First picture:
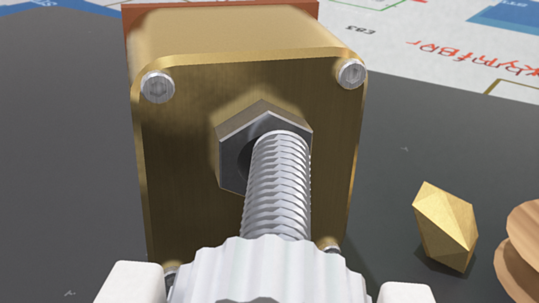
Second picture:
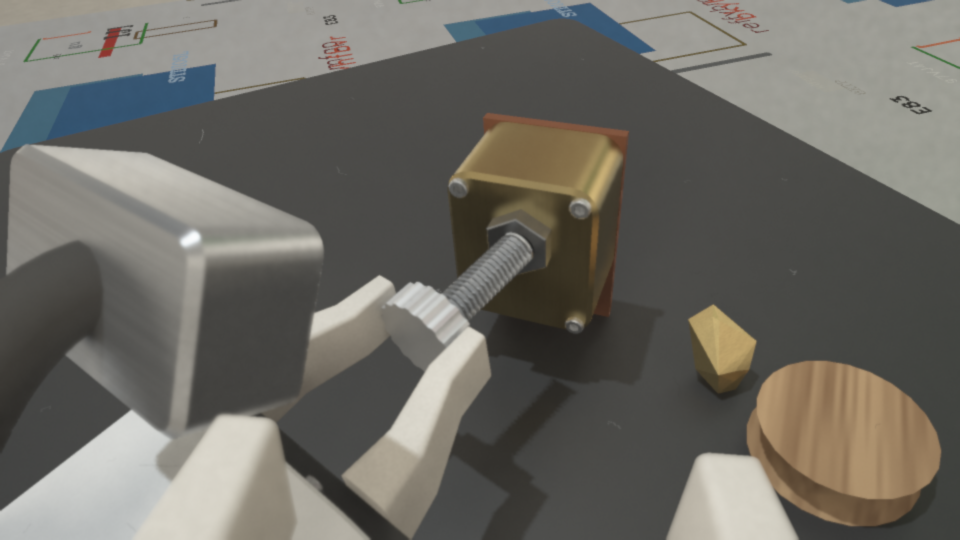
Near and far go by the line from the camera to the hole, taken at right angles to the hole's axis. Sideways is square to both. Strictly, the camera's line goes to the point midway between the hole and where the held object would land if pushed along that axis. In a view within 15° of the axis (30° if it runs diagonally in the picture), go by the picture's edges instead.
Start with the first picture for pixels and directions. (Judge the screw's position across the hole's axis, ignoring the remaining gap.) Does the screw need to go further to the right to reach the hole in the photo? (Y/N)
N
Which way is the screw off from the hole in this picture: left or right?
right
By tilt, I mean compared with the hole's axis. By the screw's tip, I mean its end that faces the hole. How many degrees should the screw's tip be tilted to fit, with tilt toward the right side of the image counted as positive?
-19°
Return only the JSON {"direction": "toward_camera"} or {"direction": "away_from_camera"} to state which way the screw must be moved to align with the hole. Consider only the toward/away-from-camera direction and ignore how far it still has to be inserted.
{"direction": "away_from_camera"}
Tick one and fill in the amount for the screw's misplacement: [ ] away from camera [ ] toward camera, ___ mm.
Toward camera, 2.3 mm
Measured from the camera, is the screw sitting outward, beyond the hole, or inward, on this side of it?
Inward
